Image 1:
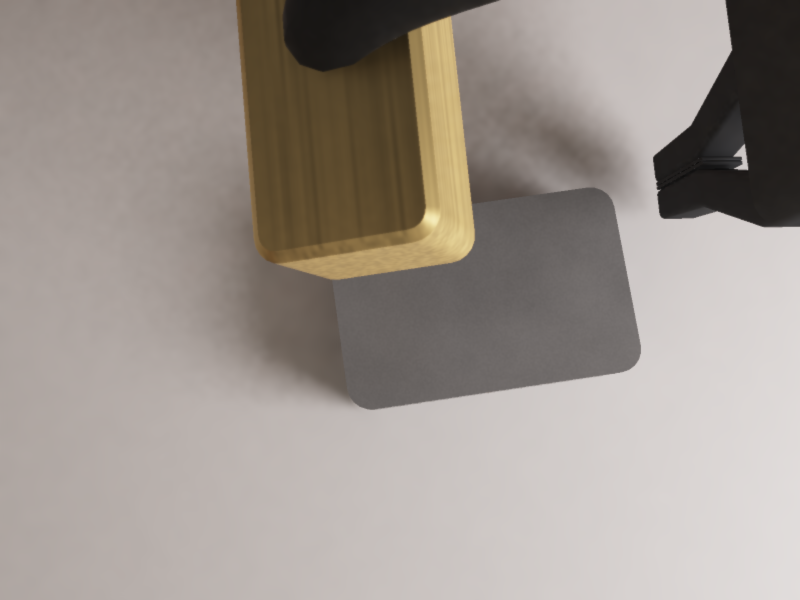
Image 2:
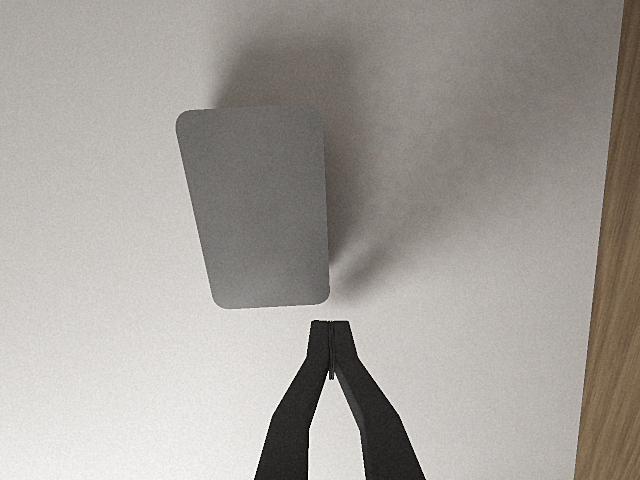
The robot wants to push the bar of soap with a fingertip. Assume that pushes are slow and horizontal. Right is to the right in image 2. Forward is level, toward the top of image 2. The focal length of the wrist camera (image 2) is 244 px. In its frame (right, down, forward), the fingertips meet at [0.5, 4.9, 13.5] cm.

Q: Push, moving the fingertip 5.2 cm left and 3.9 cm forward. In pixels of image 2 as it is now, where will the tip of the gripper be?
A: [227, 265]

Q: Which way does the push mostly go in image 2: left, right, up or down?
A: left

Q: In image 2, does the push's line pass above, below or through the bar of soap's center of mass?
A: Below it

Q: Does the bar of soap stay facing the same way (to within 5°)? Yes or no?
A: No

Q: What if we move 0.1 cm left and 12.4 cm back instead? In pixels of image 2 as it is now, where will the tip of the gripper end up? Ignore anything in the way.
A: [326, 471]

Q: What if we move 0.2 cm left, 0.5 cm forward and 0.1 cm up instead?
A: [326, 321]

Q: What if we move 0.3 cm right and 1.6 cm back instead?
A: [333, 351]
